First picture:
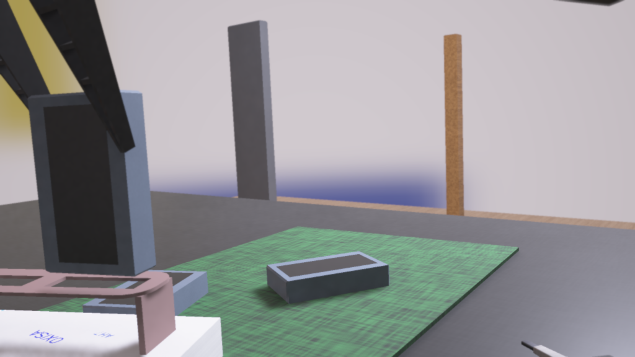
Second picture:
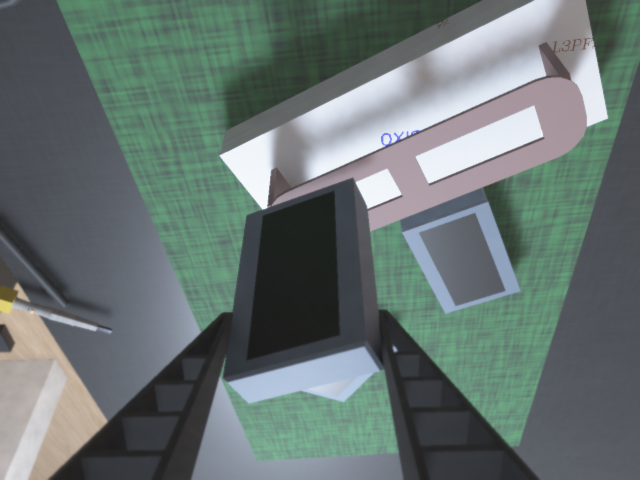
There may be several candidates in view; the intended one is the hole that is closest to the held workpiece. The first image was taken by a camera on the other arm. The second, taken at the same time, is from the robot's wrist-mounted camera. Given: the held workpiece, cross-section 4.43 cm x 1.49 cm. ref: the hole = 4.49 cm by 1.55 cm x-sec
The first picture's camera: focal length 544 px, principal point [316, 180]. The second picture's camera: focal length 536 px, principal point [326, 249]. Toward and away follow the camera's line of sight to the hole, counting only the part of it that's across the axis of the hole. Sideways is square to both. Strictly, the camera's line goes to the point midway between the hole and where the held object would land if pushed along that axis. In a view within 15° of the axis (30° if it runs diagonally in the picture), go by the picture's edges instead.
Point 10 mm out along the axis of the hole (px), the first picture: [95, 260]
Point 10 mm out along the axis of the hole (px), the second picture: [345, 220]
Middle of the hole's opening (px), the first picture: [97, 282]
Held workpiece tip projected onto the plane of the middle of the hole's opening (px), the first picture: [103, 291]

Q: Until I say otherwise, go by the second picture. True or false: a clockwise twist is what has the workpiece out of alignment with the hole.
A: True

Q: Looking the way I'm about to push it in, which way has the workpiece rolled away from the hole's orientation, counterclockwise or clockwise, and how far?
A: Clockwise, 4.8°.
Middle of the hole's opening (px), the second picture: [344, 204]
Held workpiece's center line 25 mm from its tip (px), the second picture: [305, 254]
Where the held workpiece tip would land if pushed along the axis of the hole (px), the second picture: [307, 193]

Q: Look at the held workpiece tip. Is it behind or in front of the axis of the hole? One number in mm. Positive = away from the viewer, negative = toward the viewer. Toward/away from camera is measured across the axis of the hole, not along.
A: -6

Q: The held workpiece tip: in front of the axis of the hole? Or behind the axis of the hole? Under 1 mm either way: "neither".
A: In front

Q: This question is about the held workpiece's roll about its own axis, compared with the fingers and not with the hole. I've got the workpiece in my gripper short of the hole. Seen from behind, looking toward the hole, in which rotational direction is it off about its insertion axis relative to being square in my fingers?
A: Counter-clockwise
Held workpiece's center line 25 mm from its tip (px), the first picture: [95, 212]
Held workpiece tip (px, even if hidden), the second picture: [306, 208]

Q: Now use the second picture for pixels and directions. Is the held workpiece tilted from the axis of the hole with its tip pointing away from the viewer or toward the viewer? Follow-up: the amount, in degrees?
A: 0.0°
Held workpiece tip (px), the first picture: [101, 270]

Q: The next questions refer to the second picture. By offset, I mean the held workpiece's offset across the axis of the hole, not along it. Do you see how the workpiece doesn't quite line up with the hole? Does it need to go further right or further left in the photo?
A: It needs to go further right.

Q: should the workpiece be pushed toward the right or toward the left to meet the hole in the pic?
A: toward the right
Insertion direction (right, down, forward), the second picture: [-0.01, -0.69, 0.72]
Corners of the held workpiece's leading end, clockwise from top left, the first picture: [50, 272], [71, 264], [152, 268], [134, 276]

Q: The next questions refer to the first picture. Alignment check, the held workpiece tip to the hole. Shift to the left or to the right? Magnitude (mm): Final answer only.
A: Left, 2 mm
